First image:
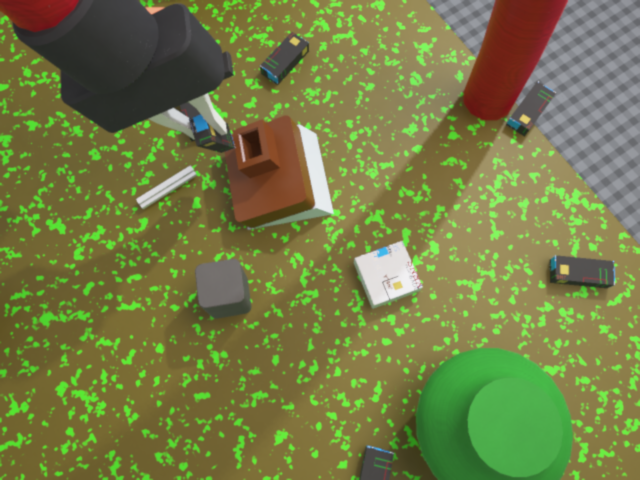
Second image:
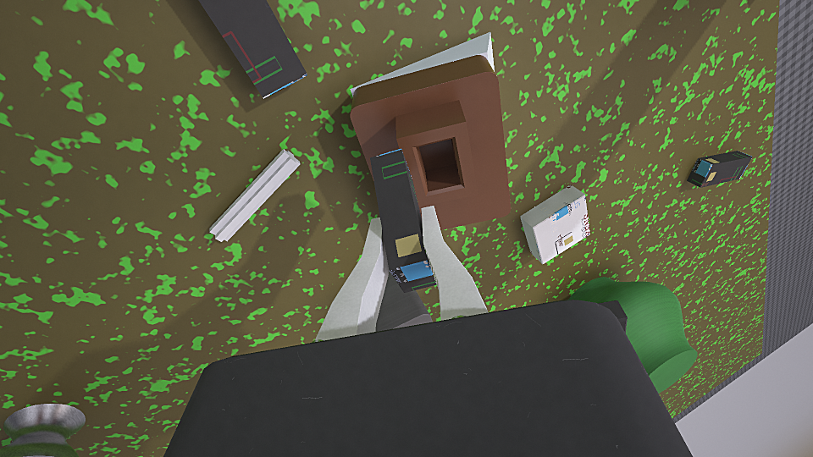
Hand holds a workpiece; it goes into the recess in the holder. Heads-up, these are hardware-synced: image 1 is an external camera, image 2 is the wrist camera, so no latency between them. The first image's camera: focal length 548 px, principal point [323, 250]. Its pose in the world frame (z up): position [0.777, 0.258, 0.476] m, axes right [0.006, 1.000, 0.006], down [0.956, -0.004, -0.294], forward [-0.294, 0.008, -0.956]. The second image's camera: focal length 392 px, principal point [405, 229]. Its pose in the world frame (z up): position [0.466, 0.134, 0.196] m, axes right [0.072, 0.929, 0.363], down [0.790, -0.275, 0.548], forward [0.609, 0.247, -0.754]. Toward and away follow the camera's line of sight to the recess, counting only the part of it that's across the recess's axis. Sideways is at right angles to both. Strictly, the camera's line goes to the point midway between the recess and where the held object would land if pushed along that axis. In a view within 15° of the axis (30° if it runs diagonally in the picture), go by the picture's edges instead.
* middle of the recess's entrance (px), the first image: [250, 144]
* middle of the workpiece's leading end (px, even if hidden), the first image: [224, 138]
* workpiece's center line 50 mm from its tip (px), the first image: [200, 130]
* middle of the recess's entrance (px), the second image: [439, 168]
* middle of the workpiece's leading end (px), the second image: [392, 169]
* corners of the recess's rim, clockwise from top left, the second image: [416, 149], [452, 140], [461, 186], [428, 193]
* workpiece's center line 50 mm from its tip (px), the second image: [413, 274]
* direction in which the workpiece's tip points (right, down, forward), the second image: [-0.17, -0.84, 0.52]
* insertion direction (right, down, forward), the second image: [-0.03, -0.66, 0.75]
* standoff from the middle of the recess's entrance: 0.74 cm
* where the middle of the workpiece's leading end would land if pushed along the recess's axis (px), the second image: [392, 159]
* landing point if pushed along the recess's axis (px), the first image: [229, 141]
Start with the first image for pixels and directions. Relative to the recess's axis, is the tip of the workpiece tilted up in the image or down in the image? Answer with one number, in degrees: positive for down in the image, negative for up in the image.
-7
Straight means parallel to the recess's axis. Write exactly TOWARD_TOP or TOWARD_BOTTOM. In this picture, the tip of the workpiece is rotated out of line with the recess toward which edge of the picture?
TOWARD_TOP
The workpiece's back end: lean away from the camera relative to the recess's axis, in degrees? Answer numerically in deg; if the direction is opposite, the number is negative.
-17
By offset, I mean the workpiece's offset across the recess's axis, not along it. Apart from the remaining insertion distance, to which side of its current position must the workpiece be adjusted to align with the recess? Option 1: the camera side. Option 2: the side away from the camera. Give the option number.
1
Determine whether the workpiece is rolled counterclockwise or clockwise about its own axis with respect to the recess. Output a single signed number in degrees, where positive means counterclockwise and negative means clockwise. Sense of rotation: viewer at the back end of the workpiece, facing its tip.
0
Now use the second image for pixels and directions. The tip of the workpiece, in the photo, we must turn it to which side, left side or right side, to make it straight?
right
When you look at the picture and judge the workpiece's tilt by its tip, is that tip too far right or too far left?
The tip is too far left.
